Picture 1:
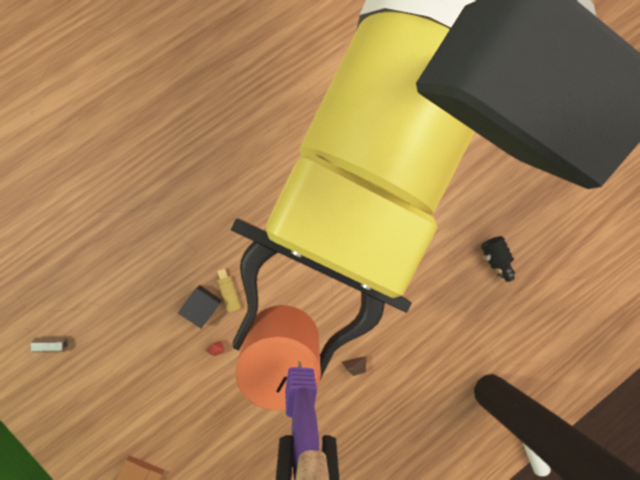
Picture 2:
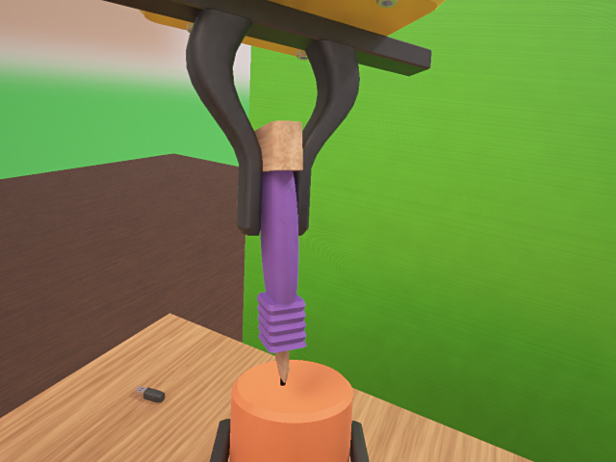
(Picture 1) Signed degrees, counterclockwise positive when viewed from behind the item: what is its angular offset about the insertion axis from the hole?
+19

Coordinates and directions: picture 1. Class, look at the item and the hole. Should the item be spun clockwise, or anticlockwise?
clockwise

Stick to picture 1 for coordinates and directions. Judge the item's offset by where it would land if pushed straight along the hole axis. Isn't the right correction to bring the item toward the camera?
No

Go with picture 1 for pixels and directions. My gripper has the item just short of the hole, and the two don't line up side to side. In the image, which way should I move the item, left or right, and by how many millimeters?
Left, 6.5 mm

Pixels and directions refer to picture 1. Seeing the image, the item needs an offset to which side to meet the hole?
The left

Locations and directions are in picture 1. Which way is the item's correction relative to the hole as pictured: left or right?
Left

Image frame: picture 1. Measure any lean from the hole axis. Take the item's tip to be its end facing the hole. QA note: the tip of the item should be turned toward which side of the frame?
Right

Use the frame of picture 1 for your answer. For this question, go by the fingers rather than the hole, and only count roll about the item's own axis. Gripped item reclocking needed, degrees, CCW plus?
+6°

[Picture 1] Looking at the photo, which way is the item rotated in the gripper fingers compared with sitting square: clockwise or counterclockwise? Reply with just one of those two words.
clockwise

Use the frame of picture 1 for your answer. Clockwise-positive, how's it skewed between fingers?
+6°
